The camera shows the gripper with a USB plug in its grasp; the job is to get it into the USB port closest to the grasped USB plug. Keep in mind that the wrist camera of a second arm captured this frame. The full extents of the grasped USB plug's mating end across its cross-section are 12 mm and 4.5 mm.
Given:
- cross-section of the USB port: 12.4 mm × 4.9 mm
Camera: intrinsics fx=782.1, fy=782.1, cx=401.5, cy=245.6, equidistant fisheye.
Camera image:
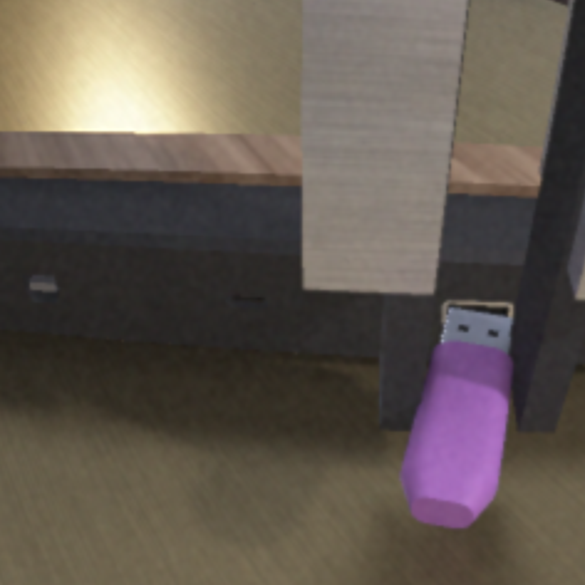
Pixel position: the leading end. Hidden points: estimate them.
(480, 321)

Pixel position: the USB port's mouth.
(477, 314)

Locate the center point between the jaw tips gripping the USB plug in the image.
(463, 394)

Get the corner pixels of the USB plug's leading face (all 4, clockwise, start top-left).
(449, 306), (514, 317), (510, 337), (446, 325)

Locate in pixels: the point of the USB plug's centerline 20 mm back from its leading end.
(466, 394)

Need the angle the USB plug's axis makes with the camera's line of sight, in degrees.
37

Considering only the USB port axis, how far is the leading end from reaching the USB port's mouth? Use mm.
10.9 mm

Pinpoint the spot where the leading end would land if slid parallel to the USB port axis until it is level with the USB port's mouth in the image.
(477, 284)

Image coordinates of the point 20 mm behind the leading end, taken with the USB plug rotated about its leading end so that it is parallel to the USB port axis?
(485, 402)

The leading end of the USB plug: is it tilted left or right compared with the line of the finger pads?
Right

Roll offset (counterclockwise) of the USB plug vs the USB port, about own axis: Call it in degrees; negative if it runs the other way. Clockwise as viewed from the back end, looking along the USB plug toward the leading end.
-2

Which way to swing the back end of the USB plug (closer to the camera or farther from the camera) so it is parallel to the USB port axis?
Farther

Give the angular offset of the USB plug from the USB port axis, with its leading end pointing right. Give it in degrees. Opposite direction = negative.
9

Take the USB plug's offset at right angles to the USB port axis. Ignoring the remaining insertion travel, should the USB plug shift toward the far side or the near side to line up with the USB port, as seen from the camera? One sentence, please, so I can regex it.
It should shift toward the far side.

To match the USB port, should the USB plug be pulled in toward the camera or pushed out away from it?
Pushed out

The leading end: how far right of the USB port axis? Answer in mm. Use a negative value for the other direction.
0.4

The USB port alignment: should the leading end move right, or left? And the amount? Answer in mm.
0.4 mm left
